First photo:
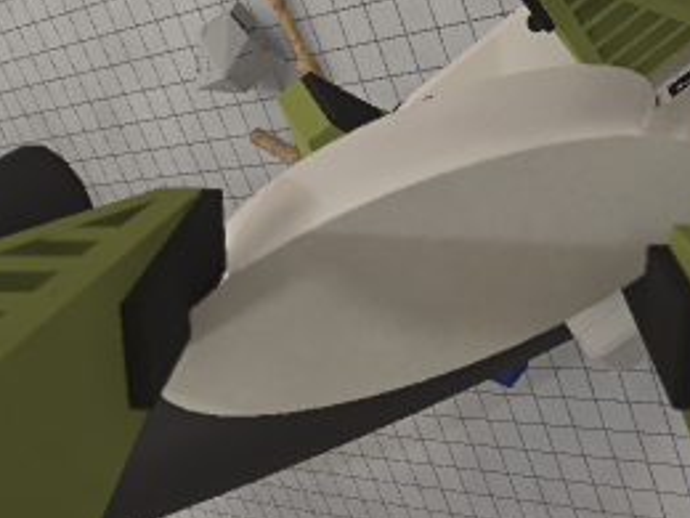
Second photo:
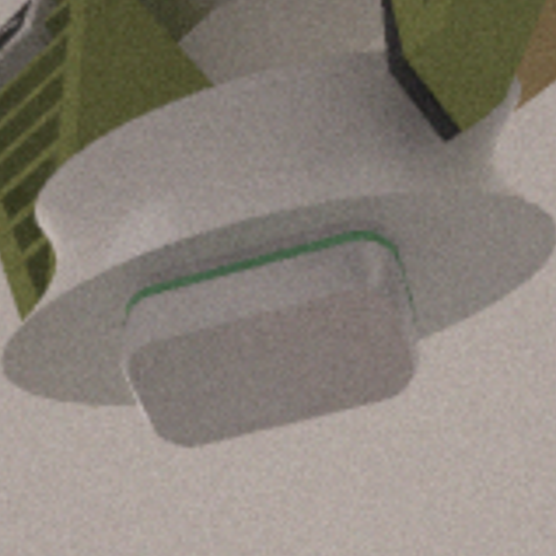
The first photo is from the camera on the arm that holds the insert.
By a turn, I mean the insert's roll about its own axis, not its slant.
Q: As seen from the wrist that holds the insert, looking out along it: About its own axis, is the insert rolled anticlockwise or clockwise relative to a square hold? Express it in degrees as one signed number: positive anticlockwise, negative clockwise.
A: 23
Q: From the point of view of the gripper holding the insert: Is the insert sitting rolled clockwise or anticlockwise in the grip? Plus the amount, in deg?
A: Anticlockwise, 23°
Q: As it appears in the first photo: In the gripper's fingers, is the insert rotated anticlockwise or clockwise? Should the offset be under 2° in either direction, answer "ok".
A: Anticlockwise
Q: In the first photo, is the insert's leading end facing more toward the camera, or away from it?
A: Away
